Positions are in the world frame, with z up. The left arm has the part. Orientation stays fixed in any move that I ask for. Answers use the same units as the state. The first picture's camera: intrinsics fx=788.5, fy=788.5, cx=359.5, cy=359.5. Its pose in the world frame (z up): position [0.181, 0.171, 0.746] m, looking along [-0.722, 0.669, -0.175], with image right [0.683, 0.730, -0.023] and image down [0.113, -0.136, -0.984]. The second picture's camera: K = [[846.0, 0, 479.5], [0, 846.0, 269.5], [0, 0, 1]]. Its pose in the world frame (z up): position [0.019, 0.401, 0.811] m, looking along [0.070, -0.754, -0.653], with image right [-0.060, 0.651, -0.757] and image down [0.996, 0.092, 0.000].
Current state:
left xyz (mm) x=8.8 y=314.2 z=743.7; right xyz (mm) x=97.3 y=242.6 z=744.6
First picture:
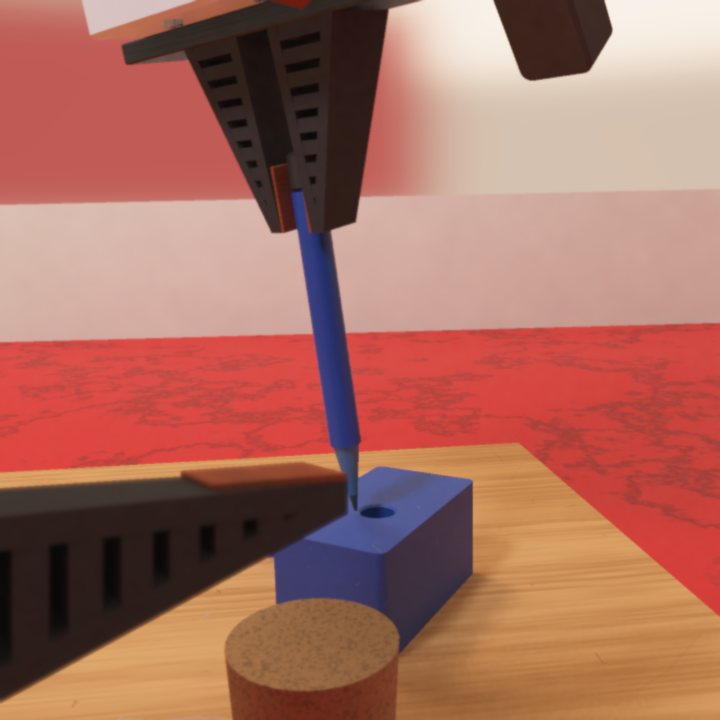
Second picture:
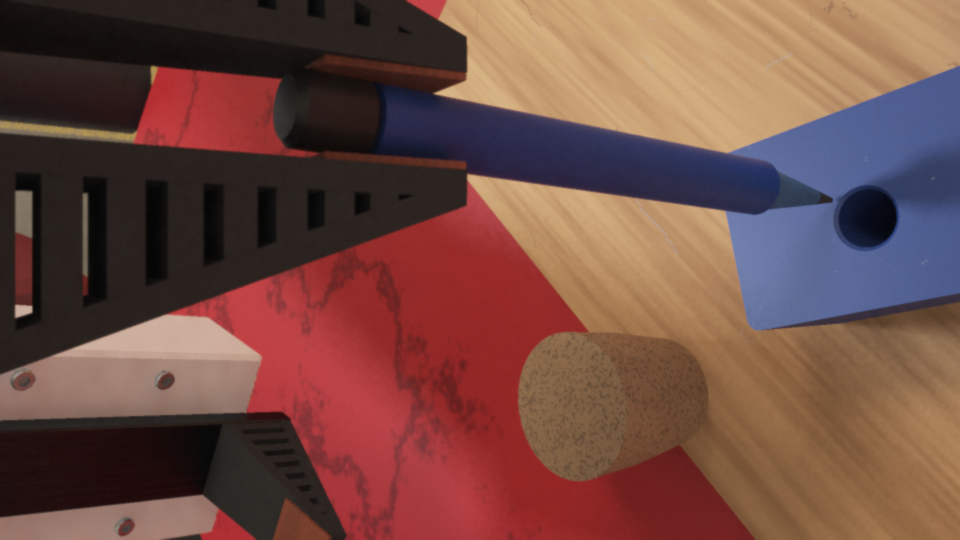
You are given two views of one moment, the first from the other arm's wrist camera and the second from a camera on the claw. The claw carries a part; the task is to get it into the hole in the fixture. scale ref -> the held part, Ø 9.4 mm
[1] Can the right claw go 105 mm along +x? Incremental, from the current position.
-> x=105.0 y=0.0 z=0.0
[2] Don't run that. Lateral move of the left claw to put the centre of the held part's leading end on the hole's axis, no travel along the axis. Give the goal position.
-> x=11.8 y=320.4 z=743.7
